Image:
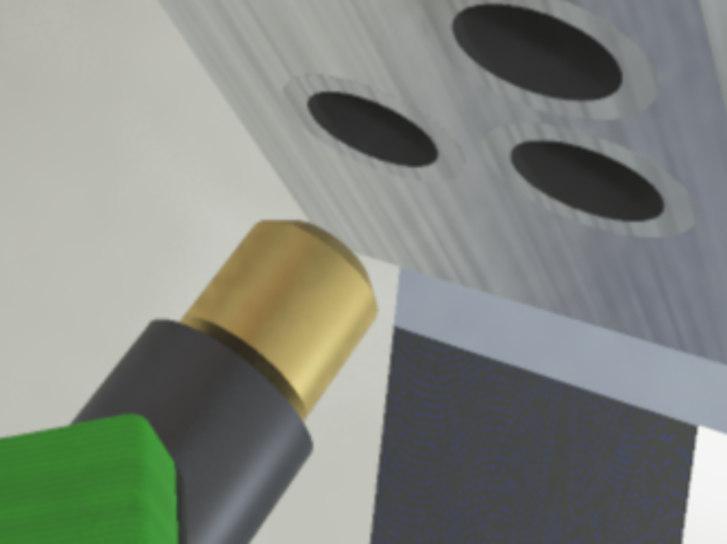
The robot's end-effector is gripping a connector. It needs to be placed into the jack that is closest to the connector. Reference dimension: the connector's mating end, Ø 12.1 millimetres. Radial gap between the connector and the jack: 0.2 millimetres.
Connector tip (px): (325, 256)
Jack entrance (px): (371, 129)
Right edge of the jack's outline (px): (437, 159)
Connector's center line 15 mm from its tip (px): (220, 398)
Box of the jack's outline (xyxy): [307, 90, 438, 167]
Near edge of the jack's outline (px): (382, 104)
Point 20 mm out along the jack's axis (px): (282, 328)
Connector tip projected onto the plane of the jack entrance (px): (391, 106)
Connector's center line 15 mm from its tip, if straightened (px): (250, 425)

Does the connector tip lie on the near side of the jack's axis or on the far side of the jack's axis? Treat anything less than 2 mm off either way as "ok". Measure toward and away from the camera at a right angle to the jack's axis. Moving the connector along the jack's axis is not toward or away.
Near side

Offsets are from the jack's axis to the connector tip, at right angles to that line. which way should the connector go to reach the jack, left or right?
left

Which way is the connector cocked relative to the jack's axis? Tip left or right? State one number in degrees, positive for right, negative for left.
11.0

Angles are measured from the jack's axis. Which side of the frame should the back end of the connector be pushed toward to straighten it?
Right

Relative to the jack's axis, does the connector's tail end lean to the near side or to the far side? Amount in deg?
7.0° to the near side

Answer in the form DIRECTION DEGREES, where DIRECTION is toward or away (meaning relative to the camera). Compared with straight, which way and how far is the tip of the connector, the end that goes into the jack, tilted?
away 7.0
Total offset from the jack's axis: 6.6 mm
